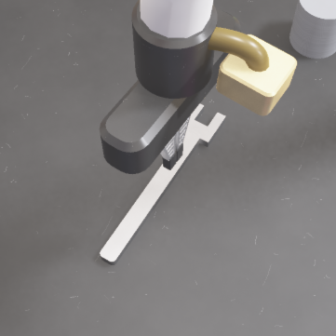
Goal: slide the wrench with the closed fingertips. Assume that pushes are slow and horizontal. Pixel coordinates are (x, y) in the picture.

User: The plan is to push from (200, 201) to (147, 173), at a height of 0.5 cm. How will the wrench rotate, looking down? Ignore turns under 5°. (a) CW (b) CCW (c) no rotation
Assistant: a
